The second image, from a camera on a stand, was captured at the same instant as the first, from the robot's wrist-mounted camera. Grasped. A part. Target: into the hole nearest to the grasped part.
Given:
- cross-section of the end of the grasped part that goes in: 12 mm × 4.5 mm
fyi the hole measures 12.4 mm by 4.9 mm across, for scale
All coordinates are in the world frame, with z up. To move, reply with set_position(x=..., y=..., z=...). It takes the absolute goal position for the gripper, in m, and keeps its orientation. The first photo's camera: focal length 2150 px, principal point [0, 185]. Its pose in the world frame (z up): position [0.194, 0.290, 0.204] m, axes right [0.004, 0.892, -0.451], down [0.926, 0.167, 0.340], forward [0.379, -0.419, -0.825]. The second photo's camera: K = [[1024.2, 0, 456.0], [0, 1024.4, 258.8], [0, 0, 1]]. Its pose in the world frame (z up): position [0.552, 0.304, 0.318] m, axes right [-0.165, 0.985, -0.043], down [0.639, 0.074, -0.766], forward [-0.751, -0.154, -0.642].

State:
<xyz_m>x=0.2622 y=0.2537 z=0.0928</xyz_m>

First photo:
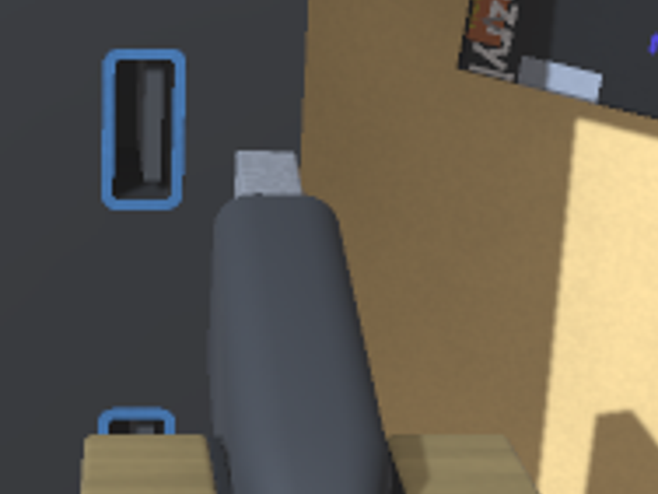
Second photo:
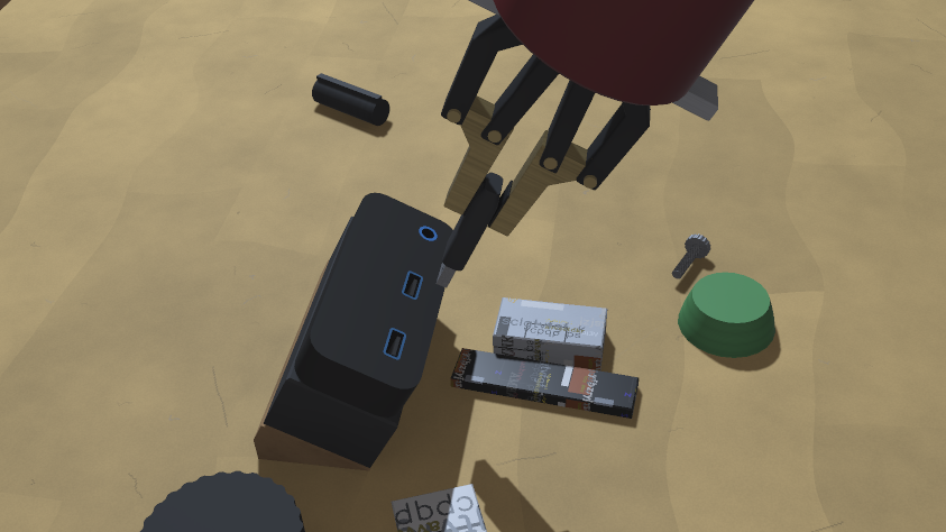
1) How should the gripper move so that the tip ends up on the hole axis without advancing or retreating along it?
set_position(x=0.2598, y=0.2462, z=0.0966)
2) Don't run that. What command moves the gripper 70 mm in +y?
set_position(x=0.2622, y=0.3237, z=0.0928)
